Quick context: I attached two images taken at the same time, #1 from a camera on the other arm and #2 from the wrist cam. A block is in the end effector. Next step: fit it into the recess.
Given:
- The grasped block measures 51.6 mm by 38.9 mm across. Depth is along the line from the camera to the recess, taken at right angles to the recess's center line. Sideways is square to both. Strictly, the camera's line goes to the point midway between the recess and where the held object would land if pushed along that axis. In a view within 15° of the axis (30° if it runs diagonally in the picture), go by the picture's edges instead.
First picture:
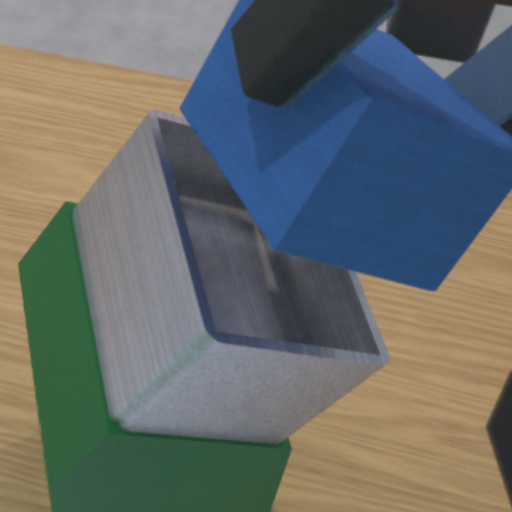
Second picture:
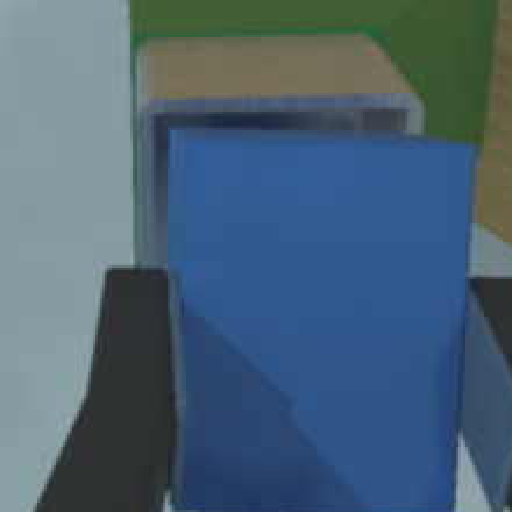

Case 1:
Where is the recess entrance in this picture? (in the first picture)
(265, 232)
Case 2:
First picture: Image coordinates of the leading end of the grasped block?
(298, 196)
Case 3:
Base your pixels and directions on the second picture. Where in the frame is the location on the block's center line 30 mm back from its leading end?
(319, 329)
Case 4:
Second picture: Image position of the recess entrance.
(275, 259)
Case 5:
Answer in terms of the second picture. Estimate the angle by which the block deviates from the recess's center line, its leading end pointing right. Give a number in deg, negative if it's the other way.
-6
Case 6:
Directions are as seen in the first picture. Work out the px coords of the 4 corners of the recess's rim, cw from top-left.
(157, 117), (303, 155), (380, 355), (216, 331)
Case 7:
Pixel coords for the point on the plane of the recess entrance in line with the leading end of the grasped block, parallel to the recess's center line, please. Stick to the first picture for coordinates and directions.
(264, 230)
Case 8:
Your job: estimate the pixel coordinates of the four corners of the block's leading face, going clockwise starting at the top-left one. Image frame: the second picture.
(173, 131), (407, 137), (391, 442), (163, 436)
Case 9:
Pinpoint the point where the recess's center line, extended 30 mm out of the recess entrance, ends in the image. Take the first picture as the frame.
(356, 142)
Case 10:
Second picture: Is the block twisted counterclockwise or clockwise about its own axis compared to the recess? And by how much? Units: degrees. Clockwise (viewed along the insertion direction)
Clockwise, 3°
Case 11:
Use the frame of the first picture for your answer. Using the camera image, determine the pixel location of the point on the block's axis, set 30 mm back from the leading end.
(378, 71)
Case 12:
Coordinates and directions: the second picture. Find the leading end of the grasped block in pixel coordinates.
(284, 289)
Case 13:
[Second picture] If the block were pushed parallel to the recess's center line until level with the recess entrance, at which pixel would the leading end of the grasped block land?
(275, 256)
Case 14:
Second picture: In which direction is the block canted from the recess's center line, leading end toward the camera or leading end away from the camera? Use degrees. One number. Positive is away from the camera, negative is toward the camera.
17
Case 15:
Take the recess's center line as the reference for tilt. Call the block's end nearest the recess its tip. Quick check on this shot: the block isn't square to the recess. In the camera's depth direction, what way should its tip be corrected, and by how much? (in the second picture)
Toward the camera, 17°
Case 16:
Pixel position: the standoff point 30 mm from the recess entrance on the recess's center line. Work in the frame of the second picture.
(300, 350)
